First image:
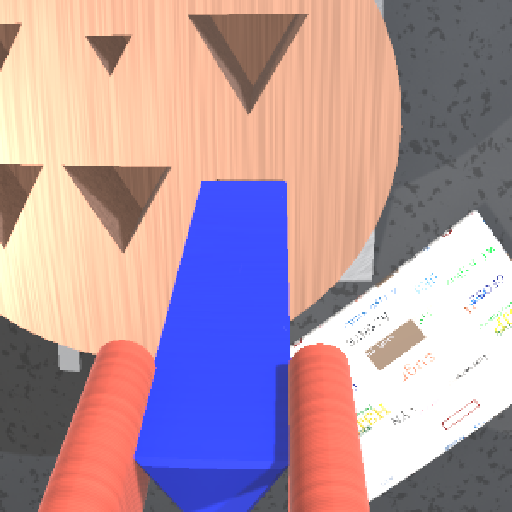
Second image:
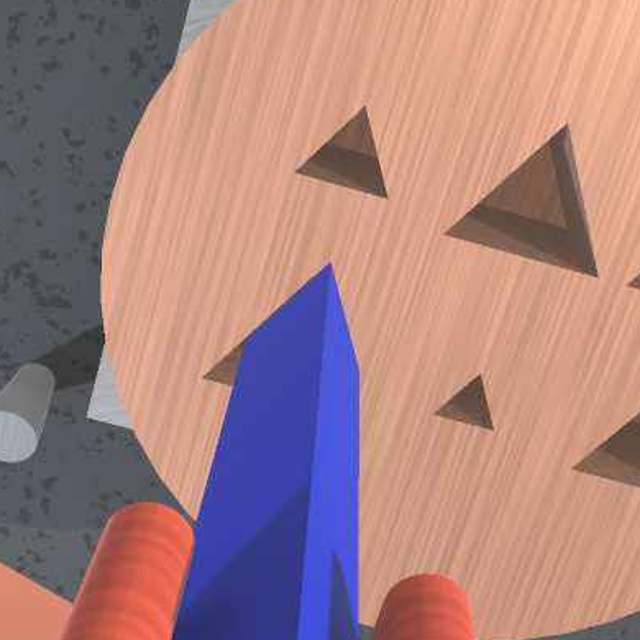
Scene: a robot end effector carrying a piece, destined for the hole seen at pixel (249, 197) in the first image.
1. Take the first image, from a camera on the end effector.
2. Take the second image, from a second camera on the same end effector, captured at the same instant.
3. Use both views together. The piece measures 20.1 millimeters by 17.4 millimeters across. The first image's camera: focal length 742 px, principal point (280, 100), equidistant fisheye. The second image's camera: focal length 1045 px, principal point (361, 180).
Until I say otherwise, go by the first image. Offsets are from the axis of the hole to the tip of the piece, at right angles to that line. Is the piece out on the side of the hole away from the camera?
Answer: No

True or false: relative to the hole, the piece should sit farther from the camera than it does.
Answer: True

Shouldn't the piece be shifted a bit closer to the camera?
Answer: No
